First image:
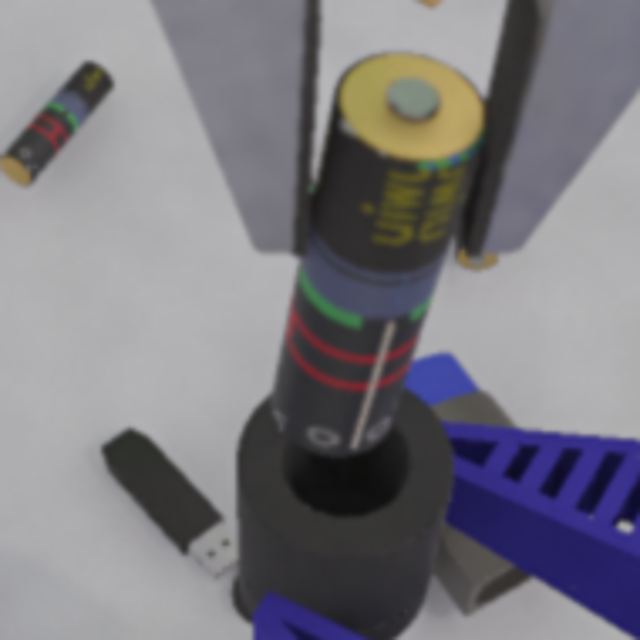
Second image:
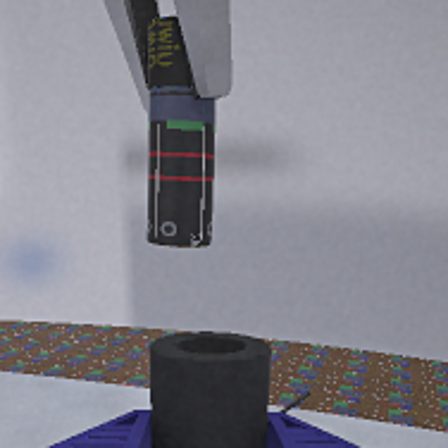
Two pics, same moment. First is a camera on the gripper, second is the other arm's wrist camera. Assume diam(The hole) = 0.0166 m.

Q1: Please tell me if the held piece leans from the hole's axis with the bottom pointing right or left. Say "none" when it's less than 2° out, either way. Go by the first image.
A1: Left
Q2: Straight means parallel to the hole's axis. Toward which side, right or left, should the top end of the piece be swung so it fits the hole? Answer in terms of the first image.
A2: left
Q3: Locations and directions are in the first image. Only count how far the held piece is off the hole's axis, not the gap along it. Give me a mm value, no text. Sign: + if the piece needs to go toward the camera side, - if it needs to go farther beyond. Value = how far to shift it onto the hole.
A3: -6
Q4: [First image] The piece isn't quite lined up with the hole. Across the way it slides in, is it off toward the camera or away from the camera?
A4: toward
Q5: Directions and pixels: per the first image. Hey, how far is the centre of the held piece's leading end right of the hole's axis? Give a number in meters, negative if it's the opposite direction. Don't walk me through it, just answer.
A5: -0.002
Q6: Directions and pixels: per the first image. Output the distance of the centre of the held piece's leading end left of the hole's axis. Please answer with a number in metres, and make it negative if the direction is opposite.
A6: 0.002
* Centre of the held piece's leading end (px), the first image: [332, 404]
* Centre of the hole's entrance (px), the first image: [345, 459]
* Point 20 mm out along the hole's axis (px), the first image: [353, 375]
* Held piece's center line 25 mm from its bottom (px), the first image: [367, 272]
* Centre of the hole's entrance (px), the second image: [210, 344]
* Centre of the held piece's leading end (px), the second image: [179, 243]
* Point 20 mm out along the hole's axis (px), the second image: [209, 258]
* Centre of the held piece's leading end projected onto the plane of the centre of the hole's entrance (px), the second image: [181, 345]
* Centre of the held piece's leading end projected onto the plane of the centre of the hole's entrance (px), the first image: [324, 501]
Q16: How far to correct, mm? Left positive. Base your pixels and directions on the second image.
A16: -7 mm
